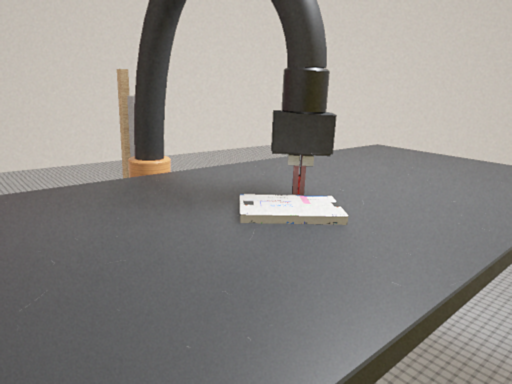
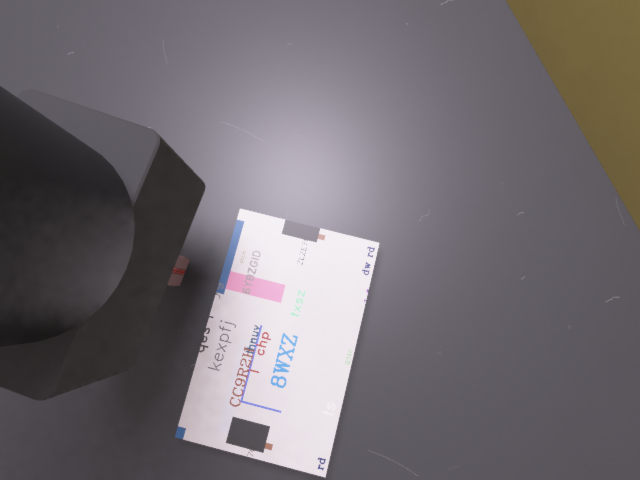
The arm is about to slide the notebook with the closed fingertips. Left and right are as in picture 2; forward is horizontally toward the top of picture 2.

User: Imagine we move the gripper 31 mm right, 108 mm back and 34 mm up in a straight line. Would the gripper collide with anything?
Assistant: No.
